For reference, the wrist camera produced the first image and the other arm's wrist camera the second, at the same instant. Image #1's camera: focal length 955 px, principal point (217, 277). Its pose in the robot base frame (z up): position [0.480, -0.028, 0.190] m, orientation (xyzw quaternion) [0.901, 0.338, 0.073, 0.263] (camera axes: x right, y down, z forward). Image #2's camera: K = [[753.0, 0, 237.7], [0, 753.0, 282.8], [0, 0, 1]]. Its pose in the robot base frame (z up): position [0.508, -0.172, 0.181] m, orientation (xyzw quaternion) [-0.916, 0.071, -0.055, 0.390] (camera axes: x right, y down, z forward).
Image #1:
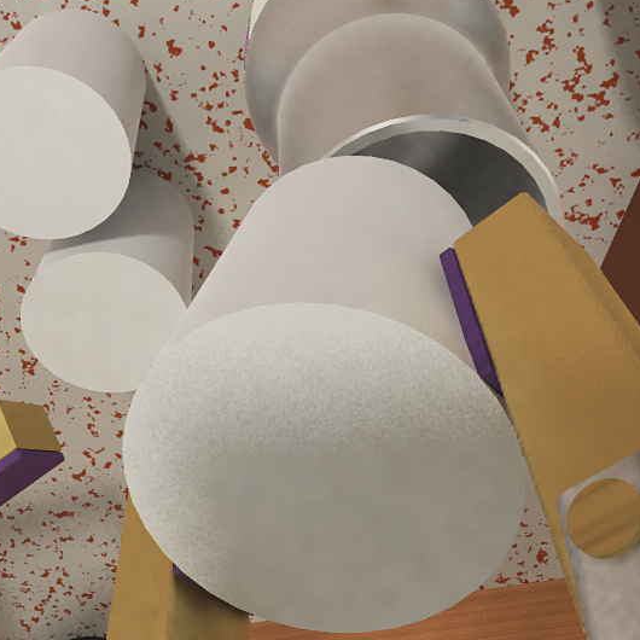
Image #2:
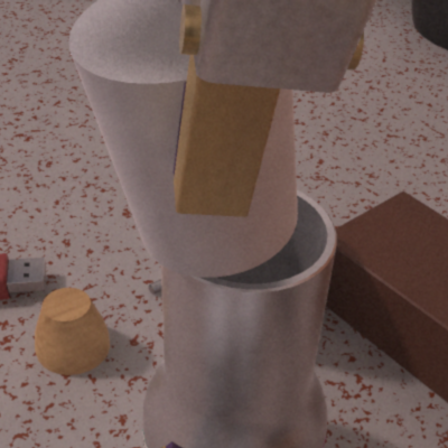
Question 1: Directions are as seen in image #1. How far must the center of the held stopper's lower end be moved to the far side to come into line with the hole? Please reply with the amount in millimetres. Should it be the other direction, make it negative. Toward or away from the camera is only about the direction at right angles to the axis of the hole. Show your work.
Image #1: leading end at (355, 273), hole at (421, 247)
Image #2: leading end at (218, 219), hole at (248, 229)
Let g be the gap along the axis, d the offset away from image #1's camera, and s the offset to the right in image #1
s ≈ -8.3 mm
In image #1 it looks 0.9 mm out along the axis: 0.51 g + 0.86 d + 0.06 s = 0.9
In image #2 it looks 1.4 mm out along the axis: 0.77 g - 0.23 d + 0.59 s = 1.4
Solving: g = 7.4 mm, d = -2.7 mm
Answer: +2.7
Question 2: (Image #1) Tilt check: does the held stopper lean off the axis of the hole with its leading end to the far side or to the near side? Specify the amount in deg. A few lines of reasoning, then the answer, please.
Leading end at (355, 273)
30 mm back along its center line: (328, 414)
If it were straight, that would be at (380, 444)
The difference has a component of 34.4 px to the near side
At about 8.54 px/mm, that's 34.4 / 8.54 = 4.0 mm
Its rear end leans asin(4.0 / 30) = 8° that way, so its leading end points to the far side
Answer: far side, 8 degrees
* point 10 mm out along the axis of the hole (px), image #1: (432, 290)
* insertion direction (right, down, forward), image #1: [0.05, -0.52, 0.85]
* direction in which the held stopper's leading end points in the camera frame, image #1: [0.21, -0.43, 0.88]
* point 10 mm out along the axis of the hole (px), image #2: (251, 188)
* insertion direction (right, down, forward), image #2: [-0.05, 0.72, 0.69]
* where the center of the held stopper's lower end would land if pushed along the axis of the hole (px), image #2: (217, 249)
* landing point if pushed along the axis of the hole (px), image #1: (350, 242)
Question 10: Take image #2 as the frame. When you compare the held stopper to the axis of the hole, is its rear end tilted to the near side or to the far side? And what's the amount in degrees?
near side, 4 degrees
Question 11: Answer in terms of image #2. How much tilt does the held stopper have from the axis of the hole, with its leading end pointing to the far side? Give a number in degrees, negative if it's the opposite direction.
+4
